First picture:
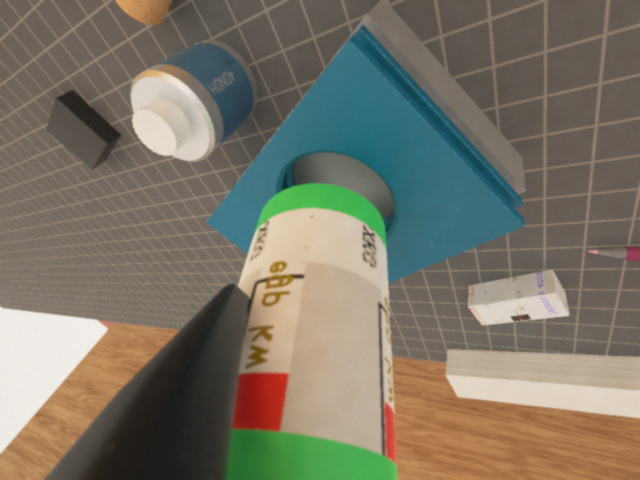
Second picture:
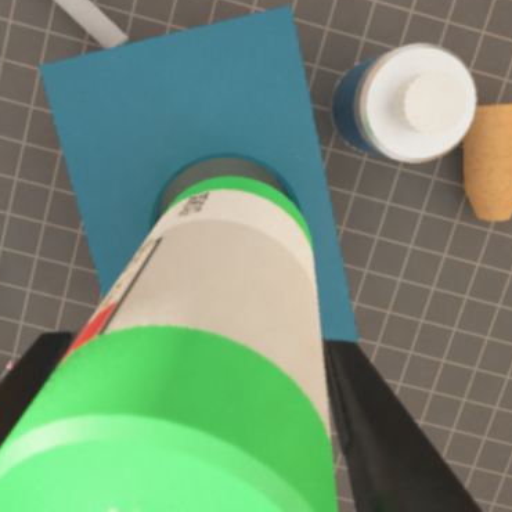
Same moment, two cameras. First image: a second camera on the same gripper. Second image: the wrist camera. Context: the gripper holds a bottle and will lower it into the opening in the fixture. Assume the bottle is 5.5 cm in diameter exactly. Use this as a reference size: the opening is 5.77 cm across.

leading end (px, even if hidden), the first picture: (321, 230)
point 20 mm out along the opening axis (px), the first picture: (320, 235)
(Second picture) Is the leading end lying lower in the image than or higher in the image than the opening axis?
lower
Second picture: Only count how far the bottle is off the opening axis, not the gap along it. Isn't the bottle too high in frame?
No
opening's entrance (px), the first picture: (333, 207)
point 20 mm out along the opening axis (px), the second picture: (228, 243)
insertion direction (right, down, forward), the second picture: [-0.01, -0.14, 0.99]
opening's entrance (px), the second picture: (226, 229)
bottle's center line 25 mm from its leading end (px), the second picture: (224, 283)
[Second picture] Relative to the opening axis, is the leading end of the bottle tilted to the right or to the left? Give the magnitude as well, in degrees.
right, 10°
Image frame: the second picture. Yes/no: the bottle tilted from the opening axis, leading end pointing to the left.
no
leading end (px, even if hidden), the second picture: (233, 247)
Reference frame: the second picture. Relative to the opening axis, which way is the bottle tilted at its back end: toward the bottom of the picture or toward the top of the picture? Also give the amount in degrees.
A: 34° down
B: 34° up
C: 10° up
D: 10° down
D
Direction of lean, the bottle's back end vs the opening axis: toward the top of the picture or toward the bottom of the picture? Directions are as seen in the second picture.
down
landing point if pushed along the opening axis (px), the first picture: (334, 203)
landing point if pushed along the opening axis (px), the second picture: (231, 234)
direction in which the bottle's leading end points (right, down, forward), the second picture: [0.16, -0.30, 0.94]
